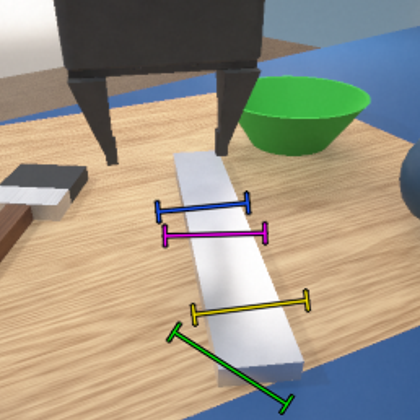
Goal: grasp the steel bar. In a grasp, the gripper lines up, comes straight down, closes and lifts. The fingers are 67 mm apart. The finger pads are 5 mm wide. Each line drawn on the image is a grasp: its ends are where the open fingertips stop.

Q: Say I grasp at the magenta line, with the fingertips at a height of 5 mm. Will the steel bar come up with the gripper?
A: Yes.
